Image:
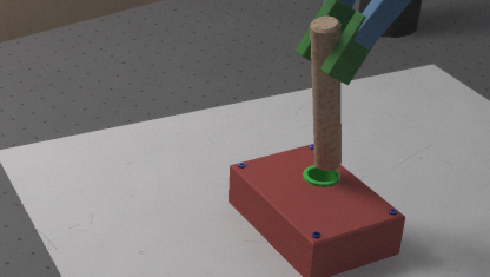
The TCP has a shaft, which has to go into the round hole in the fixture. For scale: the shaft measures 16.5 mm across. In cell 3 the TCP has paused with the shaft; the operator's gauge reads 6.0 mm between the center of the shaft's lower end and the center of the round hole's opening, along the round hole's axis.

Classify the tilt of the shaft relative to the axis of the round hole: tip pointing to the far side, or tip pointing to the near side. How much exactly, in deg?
Far side, 10°
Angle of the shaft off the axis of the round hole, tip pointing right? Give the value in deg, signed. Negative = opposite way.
+6
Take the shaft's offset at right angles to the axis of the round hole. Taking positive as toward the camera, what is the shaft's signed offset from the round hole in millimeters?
-2 mm
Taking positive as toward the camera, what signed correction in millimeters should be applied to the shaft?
+2 mm
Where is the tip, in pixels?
(327,164)
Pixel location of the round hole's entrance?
(322,174)
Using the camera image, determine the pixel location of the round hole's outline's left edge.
(308,172)
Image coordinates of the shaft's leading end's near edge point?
(327,171)
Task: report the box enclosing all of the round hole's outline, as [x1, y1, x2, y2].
[308, 166, 335, 181]
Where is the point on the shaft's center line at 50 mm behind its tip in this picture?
(326,98)
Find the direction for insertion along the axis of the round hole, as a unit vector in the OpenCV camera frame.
[-0.01, 0.82, 0.58]
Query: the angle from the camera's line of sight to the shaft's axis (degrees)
50°
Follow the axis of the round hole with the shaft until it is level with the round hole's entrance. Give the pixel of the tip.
(327,172)
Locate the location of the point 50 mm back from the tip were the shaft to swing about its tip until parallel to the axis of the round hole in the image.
(336,90)
